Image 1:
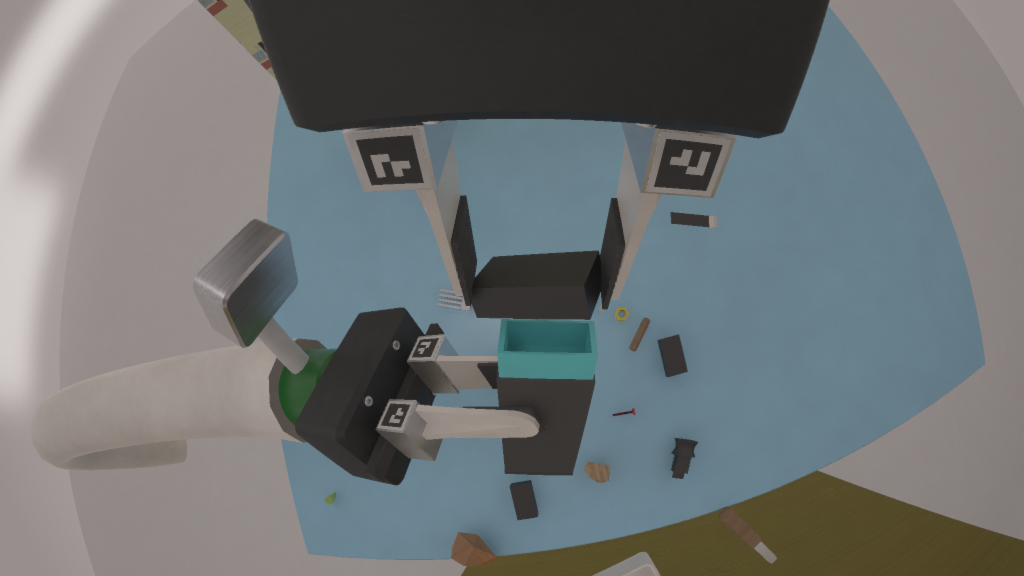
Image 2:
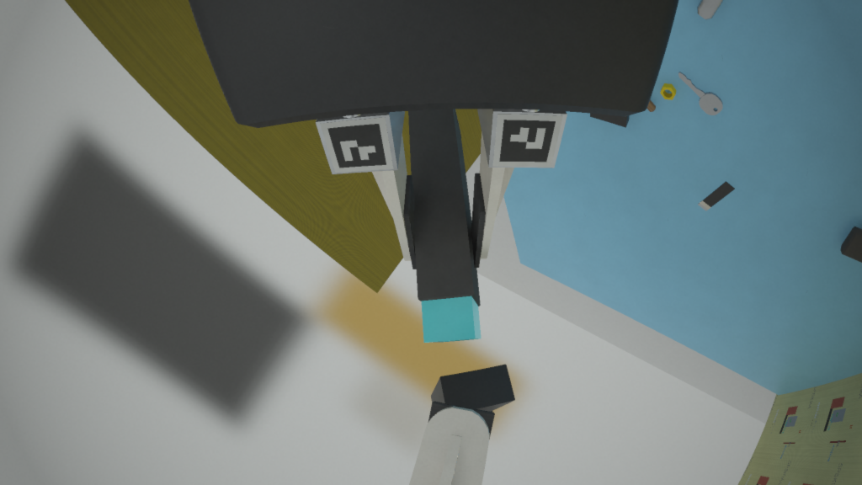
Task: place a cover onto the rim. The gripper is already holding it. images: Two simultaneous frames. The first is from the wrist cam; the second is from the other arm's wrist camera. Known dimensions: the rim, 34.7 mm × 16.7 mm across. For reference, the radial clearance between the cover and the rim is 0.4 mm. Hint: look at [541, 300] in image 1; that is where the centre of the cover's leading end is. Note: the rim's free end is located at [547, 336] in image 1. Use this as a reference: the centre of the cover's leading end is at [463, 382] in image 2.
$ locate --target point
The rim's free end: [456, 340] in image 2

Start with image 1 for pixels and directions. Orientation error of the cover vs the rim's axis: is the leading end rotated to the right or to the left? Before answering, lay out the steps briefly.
Leading end at [541, 300]
10 mm back along its center line: [534, 274]
If it were straight, that would be at [541, 277]
The difference has a component of 8.0 px to the left
At about 3.13 px/mm, that's 8.0 / 3.13 = 2.6 mm
Its tail end leans asin(2.6 / 10) = 15° that way, so its leading end points to the right
Answer: right
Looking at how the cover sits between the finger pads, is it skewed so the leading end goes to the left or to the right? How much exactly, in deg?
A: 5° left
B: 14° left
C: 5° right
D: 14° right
D
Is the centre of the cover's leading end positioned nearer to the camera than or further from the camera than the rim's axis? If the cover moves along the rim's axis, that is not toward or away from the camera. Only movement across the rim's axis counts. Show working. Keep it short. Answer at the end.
Image 1: leading end at [541, 300], rim at [547, 336]
Image 2: leading end at [463, 382], rim at [456, 340]
Let g be the gap along the axis, d the offset away from image 1's camera, and s the offset to the right in image 1
s ≈ -2.9 mm
In image 1 it looks 11.9 mm out along the axis: 0.68 g + 0.73 d + 0.01 s = 11.9
In image 2 it looks 15.5 mm out along the axis: 1.0 g + 0.01 s = 15.5
Solving: g = 15.5 mm, d = 1.9 mm
Answer: further
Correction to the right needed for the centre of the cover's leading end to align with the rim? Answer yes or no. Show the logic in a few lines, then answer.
Leading end at [541, 300], rim at [547, 336]
Gap along the axis ≈ 15.5 mm
Pushed straight on, it lands at [539, 332]
Its miss has a component of 8.1 px to the left
Scale that way ≈ 2.79 px/mm
Offset = 8.1 / 2.79 = 2.9 mm
Answer: yes
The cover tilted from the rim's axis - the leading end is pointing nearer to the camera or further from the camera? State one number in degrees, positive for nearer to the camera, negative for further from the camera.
9
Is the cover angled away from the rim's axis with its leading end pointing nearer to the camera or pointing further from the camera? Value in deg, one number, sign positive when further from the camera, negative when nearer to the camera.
-9
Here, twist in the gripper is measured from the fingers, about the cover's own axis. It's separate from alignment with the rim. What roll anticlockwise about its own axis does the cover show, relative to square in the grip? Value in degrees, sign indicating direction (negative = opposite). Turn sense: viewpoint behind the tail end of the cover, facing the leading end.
-19
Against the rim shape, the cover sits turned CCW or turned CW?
CW
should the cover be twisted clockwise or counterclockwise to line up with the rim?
counterclockwise
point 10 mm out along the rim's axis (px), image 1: [549, 316]
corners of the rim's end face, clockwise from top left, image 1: [501, 319], [594, 321], [598, 355], [497, 353]
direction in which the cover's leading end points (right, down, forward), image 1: [0.26, 0.84, 0.47]
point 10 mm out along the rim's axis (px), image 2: [458, 367]
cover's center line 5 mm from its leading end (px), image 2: [466, 395]
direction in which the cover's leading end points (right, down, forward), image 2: [-0.17, -0.81, 0.56]
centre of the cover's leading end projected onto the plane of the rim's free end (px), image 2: [460, 340]
